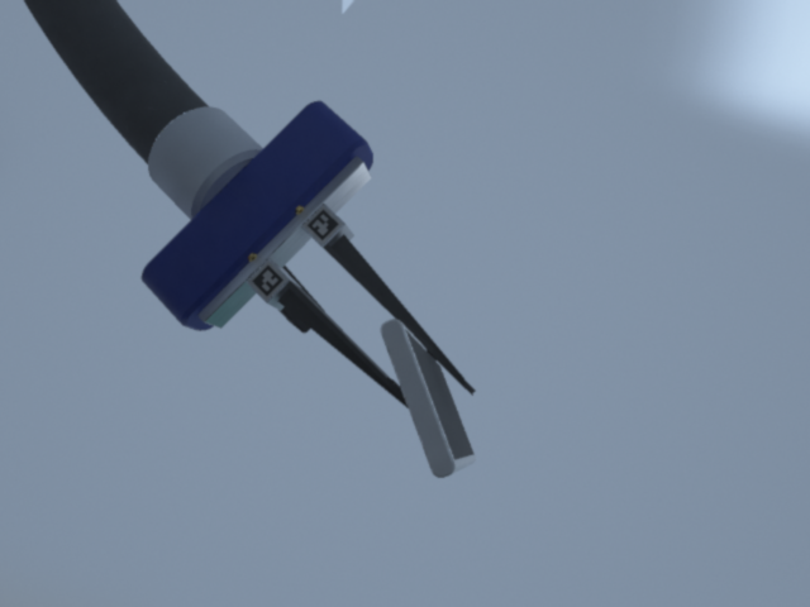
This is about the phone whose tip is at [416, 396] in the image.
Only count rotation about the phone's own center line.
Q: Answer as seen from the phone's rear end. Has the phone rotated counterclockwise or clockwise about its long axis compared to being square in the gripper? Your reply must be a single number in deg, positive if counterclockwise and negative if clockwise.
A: 24

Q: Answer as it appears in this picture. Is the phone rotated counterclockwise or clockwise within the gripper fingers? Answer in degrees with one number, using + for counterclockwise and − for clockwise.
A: -24

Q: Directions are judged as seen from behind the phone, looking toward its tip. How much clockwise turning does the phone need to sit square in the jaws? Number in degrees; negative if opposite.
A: 24
